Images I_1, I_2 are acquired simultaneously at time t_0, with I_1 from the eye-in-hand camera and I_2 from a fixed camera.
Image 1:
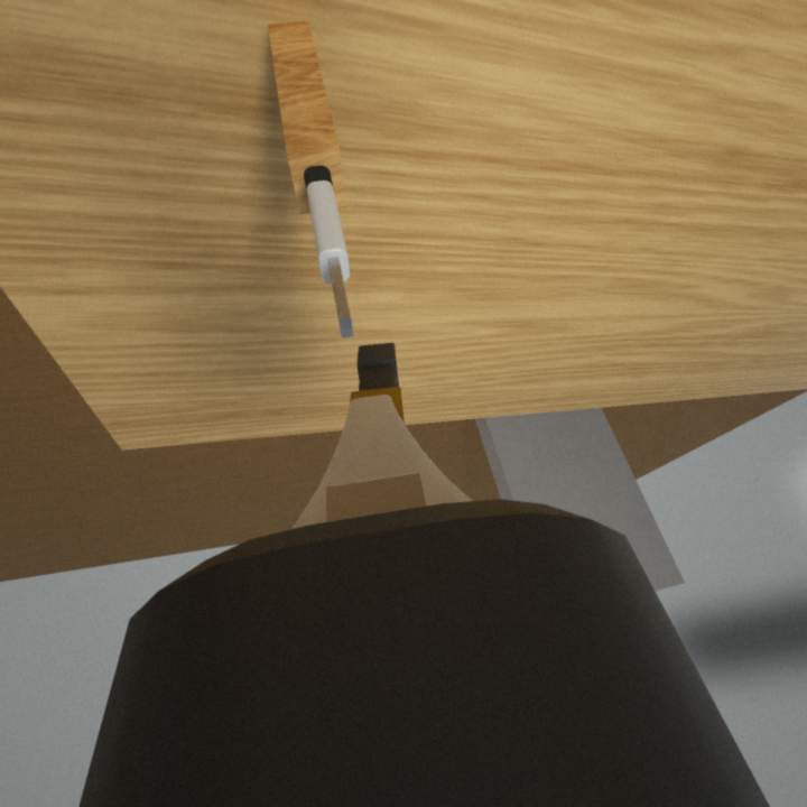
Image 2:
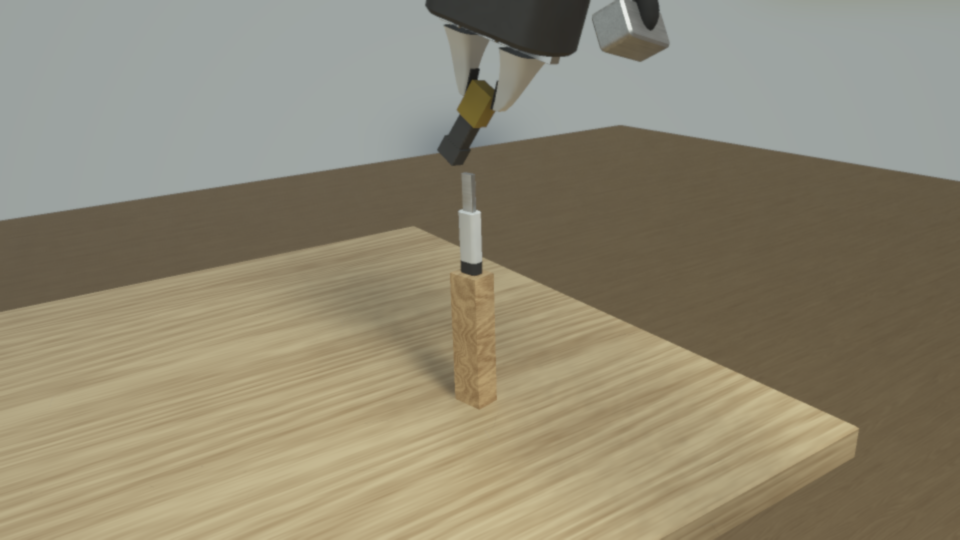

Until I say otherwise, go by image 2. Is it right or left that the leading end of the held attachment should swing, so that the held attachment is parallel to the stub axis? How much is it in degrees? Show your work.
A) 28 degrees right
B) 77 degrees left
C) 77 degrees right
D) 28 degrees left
Leading end at [449, 157]
50 mm back along its center line: [479, 104]
If it were straight, that would be at [446, 91]
The difference has a component of 31.9 px right
At about 1.35 px/mm, that's 31.9 / 1.35 = 23.6 mm
Its rear end leans asin(23.6 / 50) = 28° that way, so its leading end points left
=> A
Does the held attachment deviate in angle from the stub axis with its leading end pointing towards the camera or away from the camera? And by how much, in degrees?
19 degrees away
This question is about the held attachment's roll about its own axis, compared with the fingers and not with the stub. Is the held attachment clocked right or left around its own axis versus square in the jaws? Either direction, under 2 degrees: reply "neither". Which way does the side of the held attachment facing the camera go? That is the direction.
neither
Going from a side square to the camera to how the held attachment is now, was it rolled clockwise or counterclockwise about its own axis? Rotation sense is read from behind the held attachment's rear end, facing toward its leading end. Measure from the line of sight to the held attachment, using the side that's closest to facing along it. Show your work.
Across its leading end, its midline runs from [442, 149] to [457, 165]
Square to the camera, that would run from [438, 151] to [460, 164]
So it's rolled about 34° clockwise
=> clockwise
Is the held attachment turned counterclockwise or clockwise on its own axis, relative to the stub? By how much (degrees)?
2 degrees counterclockwise
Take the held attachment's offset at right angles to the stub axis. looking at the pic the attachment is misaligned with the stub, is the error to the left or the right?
to the left
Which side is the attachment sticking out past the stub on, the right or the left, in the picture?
left
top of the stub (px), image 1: [346, 328]
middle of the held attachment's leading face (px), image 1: [379, 368]
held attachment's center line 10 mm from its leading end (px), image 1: [379, 380]
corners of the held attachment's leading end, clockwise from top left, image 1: [357, 345], [394, 341], [399, 390], [365, 393]
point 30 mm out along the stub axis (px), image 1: [360, 399]
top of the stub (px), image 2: [468, 173]
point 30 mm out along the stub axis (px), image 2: [466, 134]
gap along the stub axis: 13.0 mm
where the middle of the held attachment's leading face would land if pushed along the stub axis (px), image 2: [450, 174]
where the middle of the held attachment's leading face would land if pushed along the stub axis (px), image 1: [373, 340]
